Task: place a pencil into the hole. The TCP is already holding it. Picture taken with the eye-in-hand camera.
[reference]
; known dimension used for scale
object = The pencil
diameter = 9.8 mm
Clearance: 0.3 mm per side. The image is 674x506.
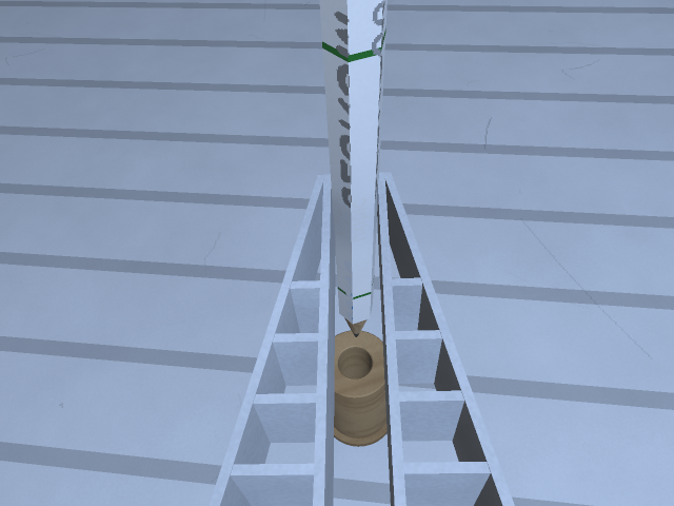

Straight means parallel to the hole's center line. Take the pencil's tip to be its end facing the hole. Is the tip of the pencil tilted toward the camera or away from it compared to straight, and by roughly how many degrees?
Away from the camera, 4°
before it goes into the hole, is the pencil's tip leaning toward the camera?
no
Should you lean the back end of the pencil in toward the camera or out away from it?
away
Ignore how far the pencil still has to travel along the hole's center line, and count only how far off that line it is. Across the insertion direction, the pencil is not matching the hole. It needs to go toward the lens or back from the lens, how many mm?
Toward the lens, 6.7 mm.
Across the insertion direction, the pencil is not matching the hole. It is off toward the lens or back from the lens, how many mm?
Back from the lens, 6.7 mm.
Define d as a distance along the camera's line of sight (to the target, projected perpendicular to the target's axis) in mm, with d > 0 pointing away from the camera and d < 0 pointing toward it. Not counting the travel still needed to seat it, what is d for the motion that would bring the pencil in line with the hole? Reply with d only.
-6.7
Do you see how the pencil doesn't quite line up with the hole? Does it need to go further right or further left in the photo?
It needs to go further left.
